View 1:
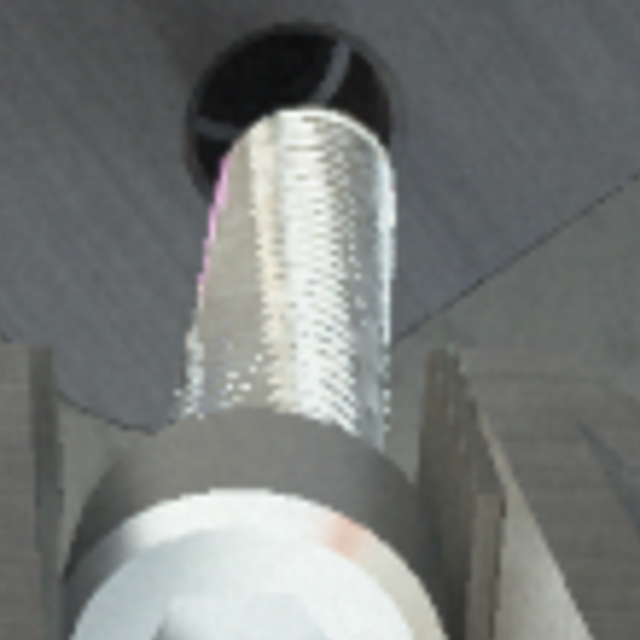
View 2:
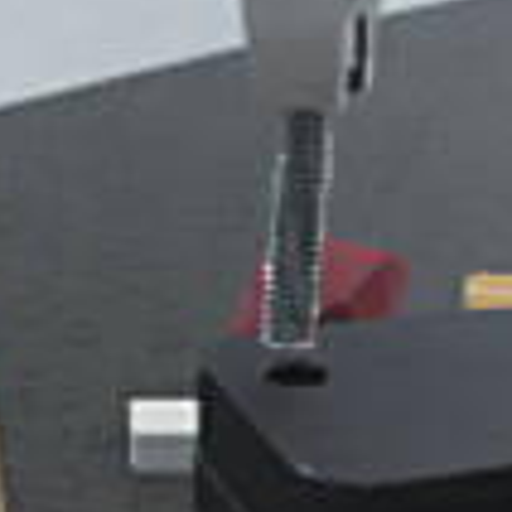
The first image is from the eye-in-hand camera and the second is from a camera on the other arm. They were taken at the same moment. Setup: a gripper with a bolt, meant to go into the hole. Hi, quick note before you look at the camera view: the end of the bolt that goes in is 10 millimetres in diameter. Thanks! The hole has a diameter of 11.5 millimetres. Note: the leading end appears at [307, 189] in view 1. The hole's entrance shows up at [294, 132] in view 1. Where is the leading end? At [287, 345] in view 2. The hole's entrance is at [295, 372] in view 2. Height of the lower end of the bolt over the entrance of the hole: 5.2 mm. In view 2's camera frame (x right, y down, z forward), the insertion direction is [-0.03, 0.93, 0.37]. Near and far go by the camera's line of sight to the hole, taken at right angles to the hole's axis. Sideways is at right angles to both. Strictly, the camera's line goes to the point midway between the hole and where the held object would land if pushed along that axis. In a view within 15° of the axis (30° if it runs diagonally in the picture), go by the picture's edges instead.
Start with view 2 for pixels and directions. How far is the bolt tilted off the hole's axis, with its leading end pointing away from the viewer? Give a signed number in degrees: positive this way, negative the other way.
-11

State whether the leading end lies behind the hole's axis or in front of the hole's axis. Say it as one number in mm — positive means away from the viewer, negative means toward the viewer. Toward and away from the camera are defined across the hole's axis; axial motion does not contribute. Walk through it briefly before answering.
View 2: leading end at [287, 345], hole at [295, 372]
View 1: leading end at [307, 189], hole at [294, 132]
Let g be the gap along the axis, d the offset away from view 2's camera, and s the offset to the right in view 2
s ≈ -1.7 mm
In view 2 it looks 4.9 mm out along the axis: 0.92 g + 0.39 d = 4.9
In view 1 it looks -0.8 mm across the axis (right is positive): -0.96 d + 0.27 s = -0.8
Solving: g = 5.2 mm, d = 0.4 mm
Answer: 0.4

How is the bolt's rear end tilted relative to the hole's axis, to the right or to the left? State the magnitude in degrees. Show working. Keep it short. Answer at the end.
Leading end at [287, 345]
30 mm back along its center line: [301, 178]
If it were straight, that would be at [295, 183]
The difference has a component of 5.3 px to the right
At about 5.74 px/mm, that's 5.3 / 5.74 = 0.9 mm
Its rear end leans asin(0.9 / 30) = 2° that way, so its leading end points to the left
Answer: right, 2 degrees
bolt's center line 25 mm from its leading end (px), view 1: [286, 353]
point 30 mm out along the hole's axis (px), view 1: [388, 314]
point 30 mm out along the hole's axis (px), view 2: [304, 213]
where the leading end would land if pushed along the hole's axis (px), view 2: [286, 371]
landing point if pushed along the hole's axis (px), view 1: [294, 161]
